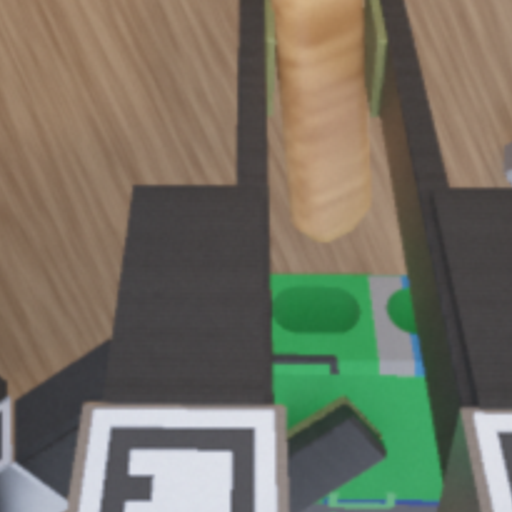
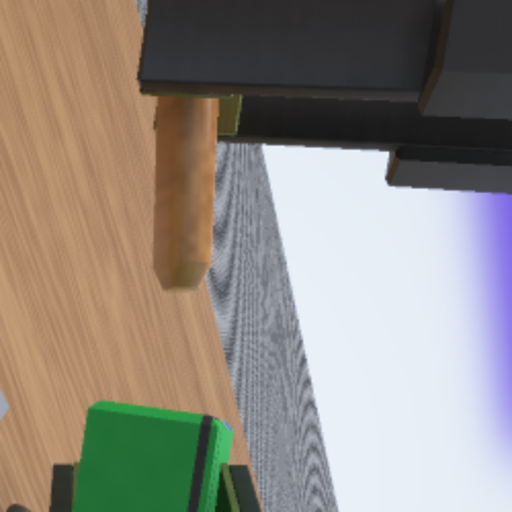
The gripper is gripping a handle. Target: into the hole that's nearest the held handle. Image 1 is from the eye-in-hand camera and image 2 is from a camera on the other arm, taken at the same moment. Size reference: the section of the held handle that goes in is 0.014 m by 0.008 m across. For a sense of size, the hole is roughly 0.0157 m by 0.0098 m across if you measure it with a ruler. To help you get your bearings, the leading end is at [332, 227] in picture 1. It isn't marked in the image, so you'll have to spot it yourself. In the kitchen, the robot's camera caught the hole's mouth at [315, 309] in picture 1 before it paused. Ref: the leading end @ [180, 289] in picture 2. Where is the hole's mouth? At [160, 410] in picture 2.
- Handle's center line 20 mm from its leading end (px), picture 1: [325, 128]
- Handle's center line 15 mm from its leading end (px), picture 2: [183, 201]
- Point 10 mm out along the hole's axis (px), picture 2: [169, 353]
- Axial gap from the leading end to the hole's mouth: 21.4 mm
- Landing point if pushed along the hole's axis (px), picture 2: [162, 410]
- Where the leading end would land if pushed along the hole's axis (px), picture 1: [325, 309]
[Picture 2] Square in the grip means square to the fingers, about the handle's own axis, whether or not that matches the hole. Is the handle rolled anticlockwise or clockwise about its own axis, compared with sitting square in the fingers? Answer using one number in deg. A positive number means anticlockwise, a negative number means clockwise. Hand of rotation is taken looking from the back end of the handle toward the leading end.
+29
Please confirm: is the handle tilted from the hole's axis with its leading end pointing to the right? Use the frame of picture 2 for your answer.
Yes
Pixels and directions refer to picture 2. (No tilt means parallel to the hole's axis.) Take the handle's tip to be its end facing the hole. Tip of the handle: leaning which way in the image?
Right
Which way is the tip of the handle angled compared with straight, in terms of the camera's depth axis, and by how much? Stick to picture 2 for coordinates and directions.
Away from the camera, 5°
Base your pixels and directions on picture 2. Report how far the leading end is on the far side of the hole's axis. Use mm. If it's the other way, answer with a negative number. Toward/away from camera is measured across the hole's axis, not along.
+1.7
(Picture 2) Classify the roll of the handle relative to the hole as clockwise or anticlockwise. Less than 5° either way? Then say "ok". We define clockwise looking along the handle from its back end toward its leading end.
Anticlockwise
